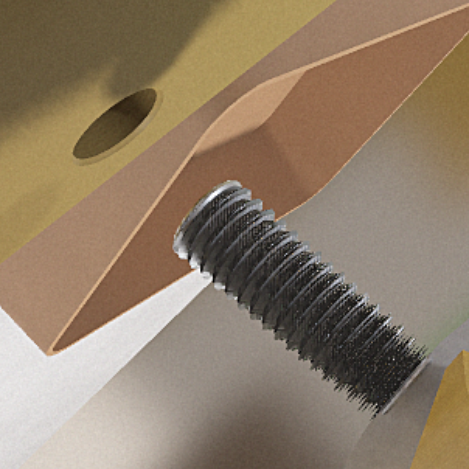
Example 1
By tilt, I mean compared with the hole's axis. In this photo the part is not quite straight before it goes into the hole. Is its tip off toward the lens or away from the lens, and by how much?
Away from the lens, 7°
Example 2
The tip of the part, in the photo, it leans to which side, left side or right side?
left
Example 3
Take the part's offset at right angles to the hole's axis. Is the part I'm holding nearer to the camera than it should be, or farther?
It's nearer than it should be.
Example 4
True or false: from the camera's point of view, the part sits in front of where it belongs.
True
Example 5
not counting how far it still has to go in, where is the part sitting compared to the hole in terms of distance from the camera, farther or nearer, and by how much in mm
nearer, 4 mm
